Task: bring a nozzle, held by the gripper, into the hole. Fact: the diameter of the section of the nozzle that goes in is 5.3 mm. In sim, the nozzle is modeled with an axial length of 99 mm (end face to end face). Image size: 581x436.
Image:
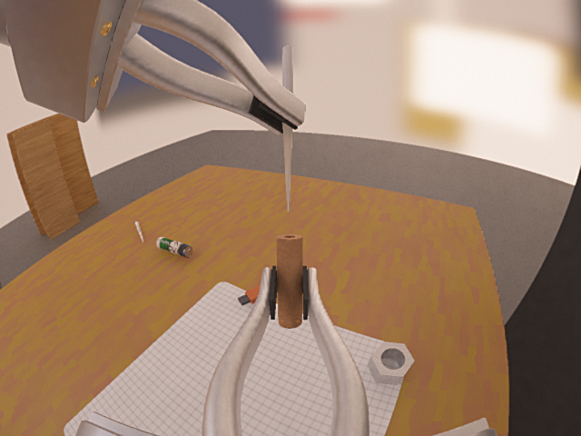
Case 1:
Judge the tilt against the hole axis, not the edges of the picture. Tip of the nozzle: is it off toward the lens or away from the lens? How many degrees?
Toward the lens, 10.8°

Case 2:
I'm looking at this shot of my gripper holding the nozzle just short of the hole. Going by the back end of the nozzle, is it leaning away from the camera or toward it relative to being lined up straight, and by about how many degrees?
Away from the camera, 10.8°
